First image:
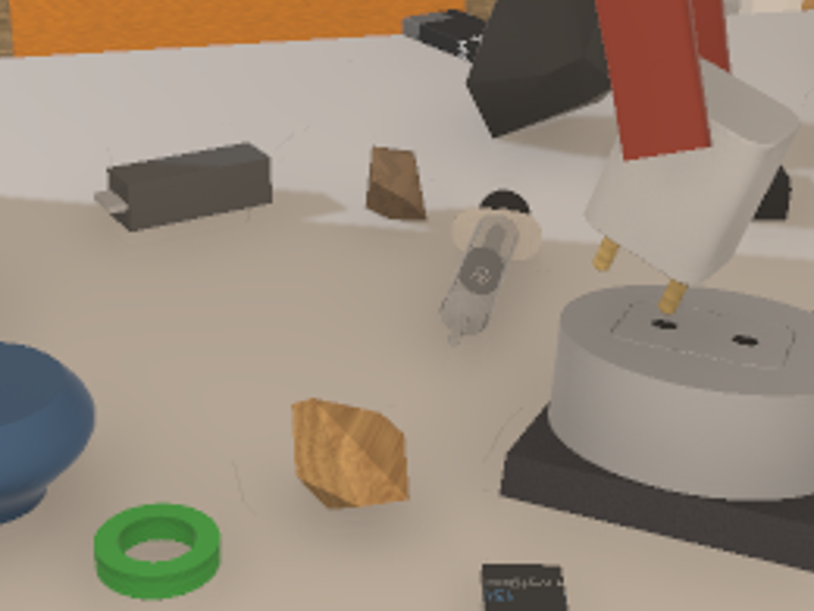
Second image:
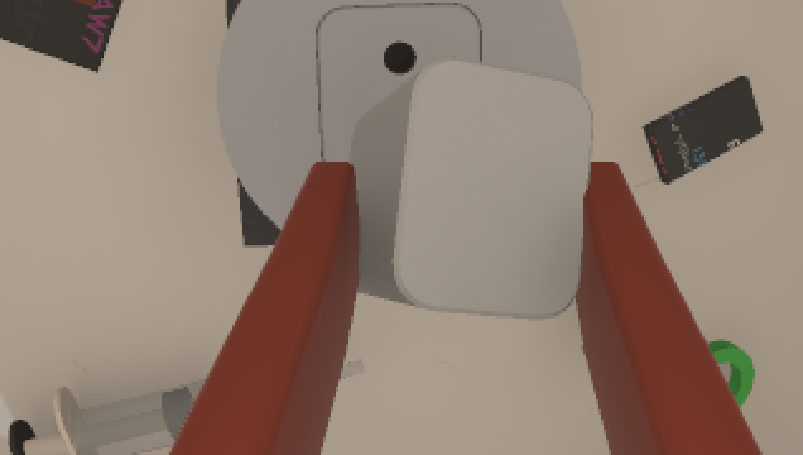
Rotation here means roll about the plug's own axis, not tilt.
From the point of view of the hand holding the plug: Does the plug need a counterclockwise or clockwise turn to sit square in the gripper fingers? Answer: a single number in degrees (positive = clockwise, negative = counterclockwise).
-6
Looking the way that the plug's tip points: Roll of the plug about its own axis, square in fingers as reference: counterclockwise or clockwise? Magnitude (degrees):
Clockwise, 6 degrees
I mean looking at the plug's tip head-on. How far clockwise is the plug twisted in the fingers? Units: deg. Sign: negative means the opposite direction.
-6
